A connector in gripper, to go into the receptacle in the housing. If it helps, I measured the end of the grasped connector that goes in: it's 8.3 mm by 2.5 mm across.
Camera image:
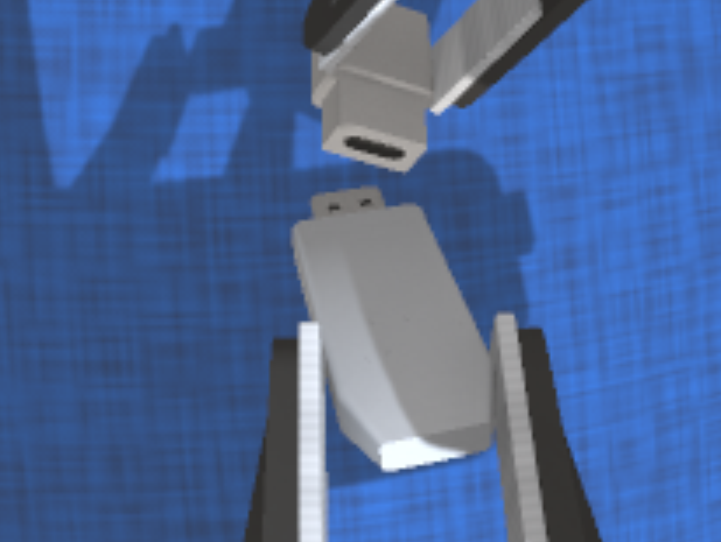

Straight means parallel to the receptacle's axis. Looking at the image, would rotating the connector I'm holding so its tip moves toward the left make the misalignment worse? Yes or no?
Yes
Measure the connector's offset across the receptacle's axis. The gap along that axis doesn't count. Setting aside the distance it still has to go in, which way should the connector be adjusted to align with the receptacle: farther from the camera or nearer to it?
Farther
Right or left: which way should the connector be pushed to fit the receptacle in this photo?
It should be pushed to the right.
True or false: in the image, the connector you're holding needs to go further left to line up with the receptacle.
False
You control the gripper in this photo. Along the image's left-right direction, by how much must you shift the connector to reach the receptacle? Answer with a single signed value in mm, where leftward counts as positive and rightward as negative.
-3.8 mm
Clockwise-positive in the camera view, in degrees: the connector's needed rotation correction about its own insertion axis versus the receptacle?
27°
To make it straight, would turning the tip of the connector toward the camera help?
Yes
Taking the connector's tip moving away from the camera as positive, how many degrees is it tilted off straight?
19°
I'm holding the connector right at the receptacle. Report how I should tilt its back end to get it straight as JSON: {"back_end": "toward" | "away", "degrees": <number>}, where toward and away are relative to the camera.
{"back_end": "away", "degrees": 19}
